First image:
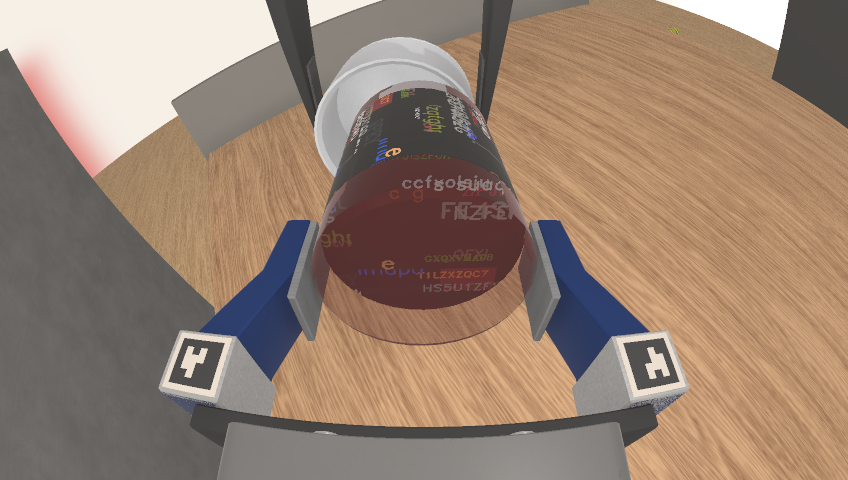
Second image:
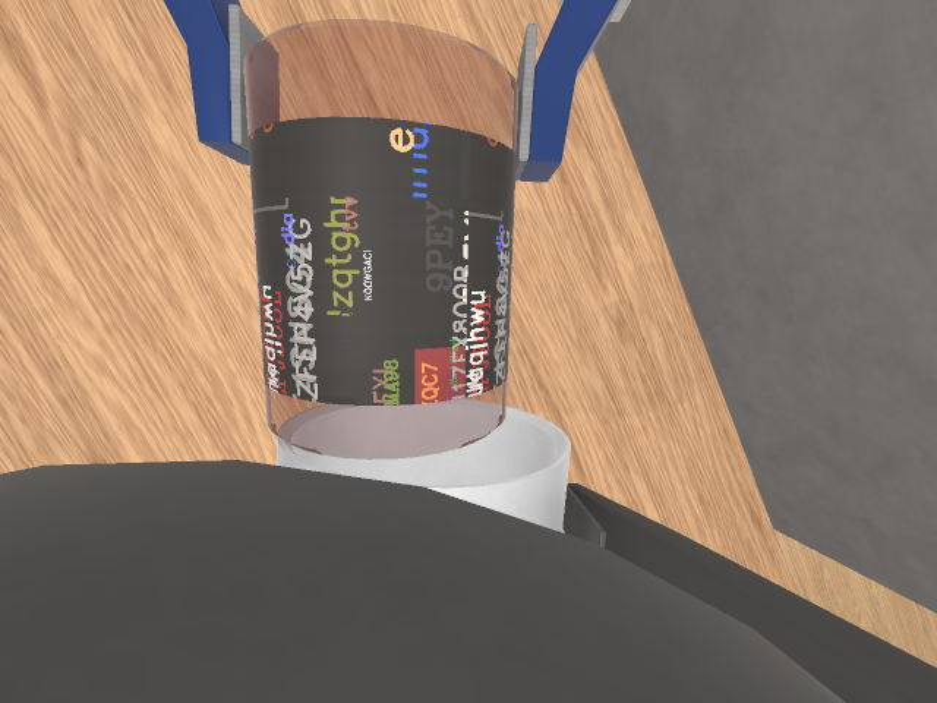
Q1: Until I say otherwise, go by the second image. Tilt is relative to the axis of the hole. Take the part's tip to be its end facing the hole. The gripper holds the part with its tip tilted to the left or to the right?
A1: The tip is tilted to the right.

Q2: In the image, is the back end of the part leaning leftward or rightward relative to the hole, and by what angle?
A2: Leftward, 3°

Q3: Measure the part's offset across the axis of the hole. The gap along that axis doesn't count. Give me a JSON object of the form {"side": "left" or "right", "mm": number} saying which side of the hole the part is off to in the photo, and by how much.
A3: {"side": "left", "mm": 10.5}

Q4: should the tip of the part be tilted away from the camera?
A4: no

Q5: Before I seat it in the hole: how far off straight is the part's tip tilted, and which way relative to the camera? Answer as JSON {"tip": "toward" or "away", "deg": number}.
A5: {"tip": "away", "deg": 3}

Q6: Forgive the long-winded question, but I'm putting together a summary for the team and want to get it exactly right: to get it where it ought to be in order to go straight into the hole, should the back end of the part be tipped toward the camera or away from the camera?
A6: Away

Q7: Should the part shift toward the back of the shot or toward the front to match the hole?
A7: Toward the front

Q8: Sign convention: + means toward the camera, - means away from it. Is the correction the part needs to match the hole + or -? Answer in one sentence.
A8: The correction is +.
